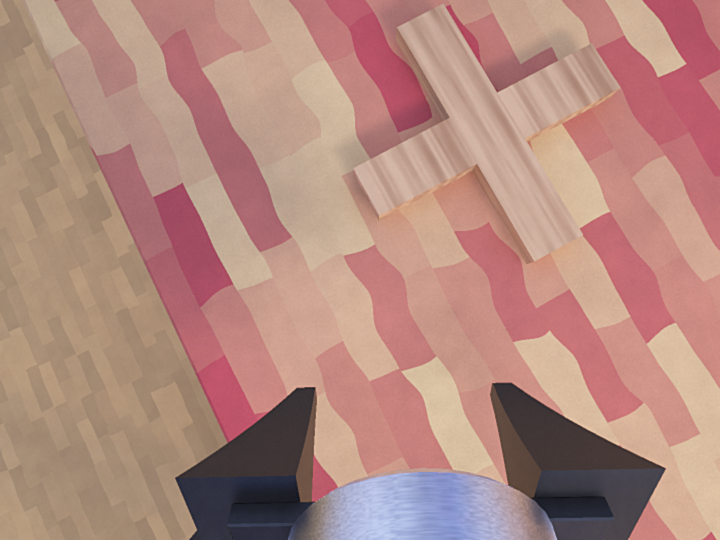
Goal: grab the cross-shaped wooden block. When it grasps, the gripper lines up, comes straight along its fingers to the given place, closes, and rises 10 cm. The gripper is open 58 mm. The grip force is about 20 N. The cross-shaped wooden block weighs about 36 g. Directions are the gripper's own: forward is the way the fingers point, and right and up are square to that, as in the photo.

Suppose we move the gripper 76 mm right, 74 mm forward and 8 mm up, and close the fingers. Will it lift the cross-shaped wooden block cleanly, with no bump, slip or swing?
No

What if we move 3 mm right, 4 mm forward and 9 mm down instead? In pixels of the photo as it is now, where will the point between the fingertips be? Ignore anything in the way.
(409, 398)

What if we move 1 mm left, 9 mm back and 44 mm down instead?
(400, 490)

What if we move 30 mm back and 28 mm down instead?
(409, 528)

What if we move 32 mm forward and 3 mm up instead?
(397, 321)

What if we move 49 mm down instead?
(401, 477)

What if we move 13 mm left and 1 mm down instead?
(363, 393)

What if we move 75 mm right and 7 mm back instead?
(641, 401)
